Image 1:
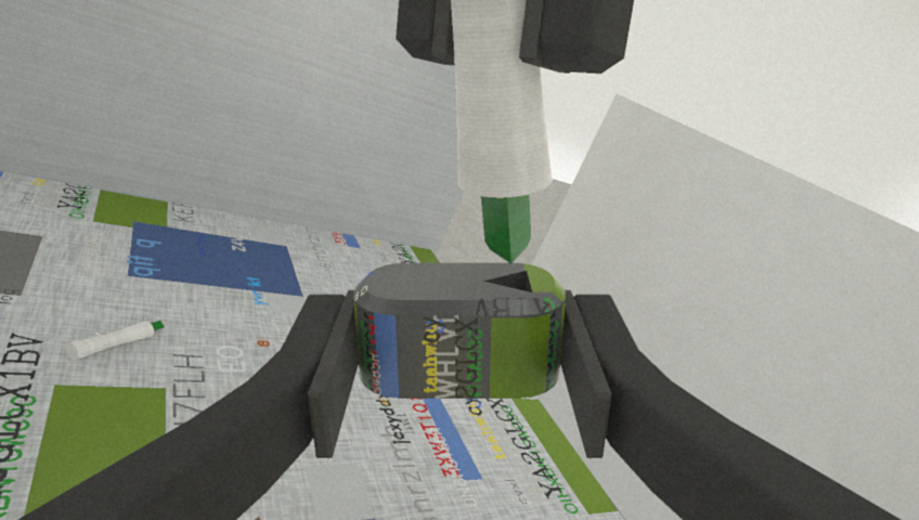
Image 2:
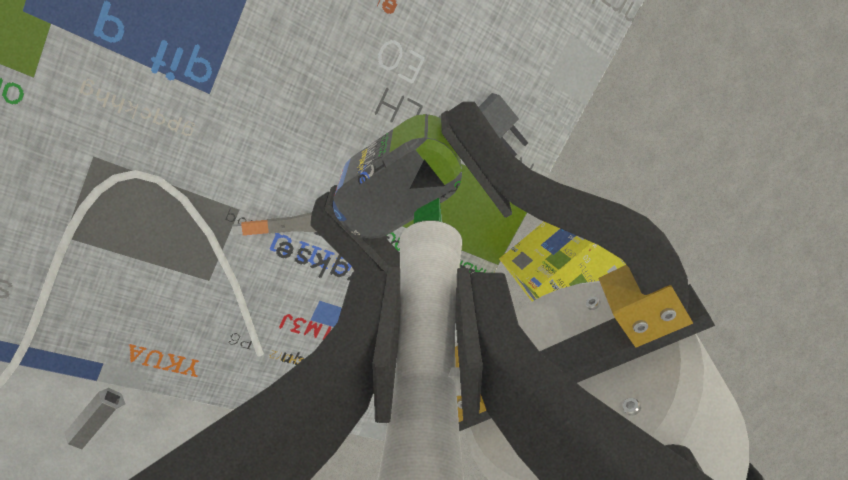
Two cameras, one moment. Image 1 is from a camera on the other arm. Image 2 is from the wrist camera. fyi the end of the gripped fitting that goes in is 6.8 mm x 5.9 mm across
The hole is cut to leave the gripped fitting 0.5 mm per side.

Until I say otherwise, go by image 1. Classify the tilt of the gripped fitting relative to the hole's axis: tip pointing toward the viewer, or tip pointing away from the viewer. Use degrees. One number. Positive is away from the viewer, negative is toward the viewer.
+7
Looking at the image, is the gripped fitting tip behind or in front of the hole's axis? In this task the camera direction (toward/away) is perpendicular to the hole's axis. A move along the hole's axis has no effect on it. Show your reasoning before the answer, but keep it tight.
Image 1: tip at (509, 253), hole at (514, 281)
Image 2: tip at (432, 207), hole at (426, 178)
Let g be the gap along the axis, d the offset away from image 1's camera, and s the offset to the right in image 1
s ≈ -0.8 mm
In image 1 it looks 3.9 mm out along the axis: 0.91 g + 0.42 d = 3.9
In image 2 it looks 6.5 mm out along the axis: 0.47 g - 0.75 d - 0.46 s = 6.5
Solving: g = 6.3 mm, d = -4.3 mm
Final answer: in front
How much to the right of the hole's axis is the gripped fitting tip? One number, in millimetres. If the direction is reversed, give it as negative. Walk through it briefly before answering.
Tip at (509, 253), hole at (514, 281)
Gap along the axis ≈ 6.3 mm
Pushed straight in, it lands at (508, 292)
Its miss has a component of 5.5 px to the left
Scale that way ≈ 6.63 px/mm
Offset = 5.5 / 6.63 = 0.8 mm
Final answer: -0.8
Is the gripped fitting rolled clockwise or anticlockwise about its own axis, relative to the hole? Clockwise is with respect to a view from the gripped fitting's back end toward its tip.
clockwise
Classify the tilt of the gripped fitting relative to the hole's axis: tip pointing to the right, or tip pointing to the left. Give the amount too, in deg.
right, 5°
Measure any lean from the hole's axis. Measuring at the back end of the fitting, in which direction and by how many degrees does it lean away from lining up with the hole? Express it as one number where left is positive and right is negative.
+5°
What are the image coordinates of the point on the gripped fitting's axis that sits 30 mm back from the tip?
(494, 32)
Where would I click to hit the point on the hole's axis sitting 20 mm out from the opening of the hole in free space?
(519, 152)
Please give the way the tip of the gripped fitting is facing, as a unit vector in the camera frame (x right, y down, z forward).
[0.10, 0.87, 0.48]
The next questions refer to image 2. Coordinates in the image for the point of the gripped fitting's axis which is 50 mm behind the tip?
(423, 415)
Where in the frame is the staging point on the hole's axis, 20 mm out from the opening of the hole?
(424, 226)
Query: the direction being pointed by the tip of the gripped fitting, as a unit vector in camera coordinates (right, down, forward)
[0.04, -0.68, 0.73]
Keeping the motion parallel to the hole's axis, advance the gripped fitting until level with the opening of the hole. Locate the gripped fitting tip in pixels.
(432, 193)
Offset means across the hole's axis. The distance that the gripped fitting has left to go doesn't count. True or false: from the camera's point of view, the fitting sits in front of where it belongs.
False
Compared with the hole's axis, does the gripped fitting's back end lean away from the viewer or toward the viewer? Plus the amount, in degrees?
away, 8°
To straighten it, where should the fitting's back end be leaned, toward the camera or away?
It should be leaned toward the camera.
